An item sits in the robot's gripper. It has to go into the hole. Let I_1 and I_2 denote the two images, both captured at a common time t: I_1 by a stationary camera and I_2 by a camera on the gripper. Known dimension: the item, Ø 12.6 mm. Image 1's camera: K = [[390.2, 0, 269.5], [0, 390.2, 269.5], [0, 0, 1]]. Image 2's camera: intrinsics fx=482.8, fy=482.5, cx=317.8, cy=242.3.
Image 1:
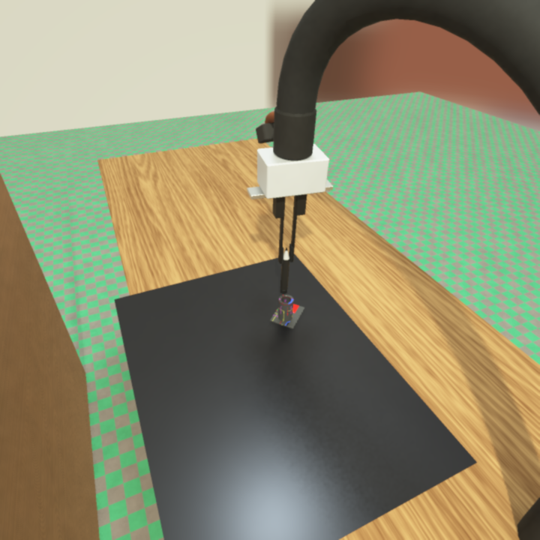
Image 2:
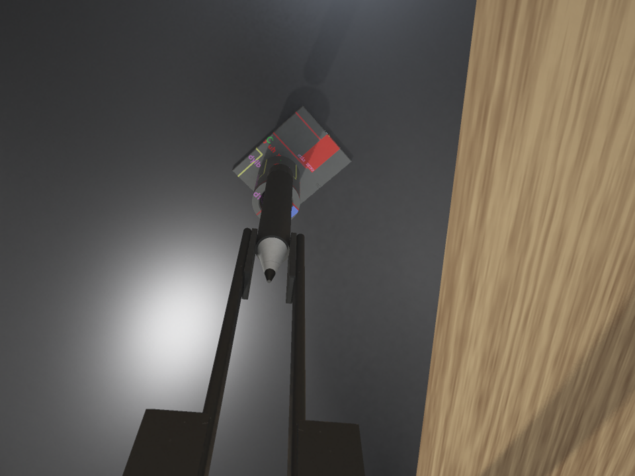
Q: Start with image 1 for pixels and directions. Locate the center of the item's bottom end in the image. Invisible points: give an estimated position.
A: (283, 291)
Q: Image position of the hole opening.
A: (286, 299)
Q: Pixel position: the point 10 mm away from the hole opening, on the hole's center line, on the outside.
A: (286, 294)
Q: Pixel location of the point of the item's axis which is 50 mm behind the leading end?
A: (285, 269)
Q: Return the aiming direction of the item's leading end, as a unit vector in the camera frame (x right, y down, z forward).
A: [-0.02, 0.77, 0.63]
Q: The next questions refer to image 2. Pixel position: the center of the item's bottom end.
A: (280, 175)
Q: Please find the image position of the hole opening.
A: (276, 202)
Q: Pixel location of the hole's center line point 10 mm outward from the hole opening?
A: (275, 210)
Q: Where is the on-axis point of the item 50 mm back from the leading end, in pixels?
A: (275, 221)
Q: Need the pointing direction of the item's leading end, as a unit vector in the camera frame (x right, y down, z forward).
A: [-0.03, -0.50, 0.87]
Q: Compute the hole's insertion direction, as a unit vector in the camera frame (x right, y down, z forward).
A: [-0.03, -0.46, 0.89]
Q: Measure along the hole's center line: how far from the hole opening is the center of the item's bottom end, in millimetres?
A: 2.7 mm
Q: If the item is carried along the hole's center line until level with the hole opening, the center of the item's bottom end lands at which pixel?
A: (280, 173)
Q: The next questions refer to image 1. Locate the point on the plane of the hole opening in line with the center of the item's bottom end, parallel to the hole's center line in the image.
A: (283, 293)
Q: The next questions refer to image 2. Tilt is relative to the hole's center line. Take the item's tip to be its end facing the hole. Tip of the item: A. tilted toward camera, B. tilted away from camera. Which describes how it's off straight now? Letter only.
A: A
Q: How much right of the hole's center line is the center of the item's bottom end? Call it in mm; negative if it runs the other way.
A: 0.7
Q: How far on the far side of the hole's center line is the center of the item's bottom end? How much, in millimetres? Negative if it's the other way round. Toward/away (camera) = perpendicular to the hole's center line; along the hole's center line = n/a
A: -16.1
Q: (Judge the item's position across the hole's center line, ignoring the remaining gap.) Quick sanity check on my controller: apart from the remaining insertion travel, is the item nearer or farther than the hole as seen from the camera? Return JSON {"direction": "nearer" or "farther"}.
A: {"direction": "nearer"}
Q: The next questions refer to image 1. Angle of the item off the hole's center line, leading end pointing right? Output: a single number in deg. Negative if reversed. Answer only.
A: -1
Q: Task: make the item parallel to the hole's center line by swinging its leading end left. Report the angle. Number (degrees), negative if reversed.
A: -1
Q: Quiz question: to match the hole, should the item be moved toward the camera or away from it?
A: Toward it
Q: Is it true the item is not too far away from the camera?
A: No
